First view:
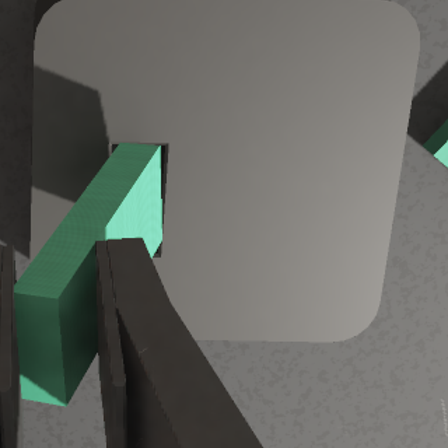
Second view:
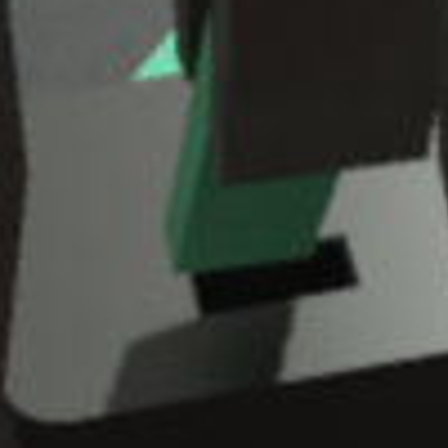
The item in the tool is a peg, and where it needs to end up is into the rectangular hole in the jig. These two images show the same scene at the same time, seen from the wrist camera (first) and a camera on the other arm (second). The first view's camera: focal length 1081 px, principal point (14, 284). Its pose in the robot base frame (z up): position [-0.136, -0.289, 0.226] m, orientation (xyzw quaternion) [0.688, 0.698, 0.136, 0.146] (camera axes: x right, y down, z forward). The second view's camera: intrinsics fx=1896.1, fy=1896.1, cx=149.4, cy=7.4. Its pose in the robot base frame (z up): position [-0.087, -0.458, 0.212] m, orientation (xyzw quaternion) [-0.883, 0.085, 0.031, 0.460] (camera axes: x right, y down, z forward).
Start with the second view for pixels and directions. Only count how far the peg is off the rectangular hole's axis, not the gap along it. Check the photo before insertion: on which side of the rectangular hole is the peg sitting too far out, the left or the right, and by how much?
The left, 4.1 mm

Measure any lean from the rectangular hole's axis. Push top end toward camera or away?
away

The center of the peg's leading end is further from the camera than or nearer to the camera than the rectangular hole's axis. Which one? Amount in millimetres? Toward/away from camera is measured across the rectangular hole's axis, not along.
0.0 mm

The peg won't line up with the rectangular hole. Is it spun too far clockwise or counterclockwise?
It's spun 4° too far counterclockwise.

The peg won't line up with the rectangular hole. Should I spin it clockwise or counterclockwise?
Spin it 4° clockwise.

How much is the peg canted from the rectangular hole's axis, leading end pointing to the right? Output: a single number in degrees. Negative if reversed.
-12
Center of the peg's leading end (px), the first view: (141, 191)
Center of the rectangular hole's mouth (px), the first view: (135, 201)
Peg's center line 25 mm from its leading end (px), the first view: (97, 260)
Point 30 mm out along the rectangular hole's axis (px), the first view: (151, 259)
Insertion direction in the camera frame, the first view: [0.02, -0.39, 0.92]
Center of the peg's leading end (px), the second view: (236, 241)
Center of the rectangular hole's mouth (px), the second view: (271, 274)
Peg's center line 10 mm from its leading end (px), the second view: (247, 205)
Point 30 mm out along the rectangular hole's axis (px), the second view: (249, 103)
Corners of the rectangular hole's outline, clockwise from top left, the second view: (188, 264), (342, 236), (357, 284), (199, 314)
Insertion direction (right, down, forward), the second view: [0.13, 0.81, 0.58]
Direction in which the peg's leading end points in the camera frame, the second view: [-0.10, 0.56, 0.82]
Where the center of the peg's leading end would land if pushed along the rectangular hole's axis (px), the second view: (242, 278)
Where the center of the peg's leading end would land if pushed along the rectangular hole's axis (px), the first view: (138, 180)
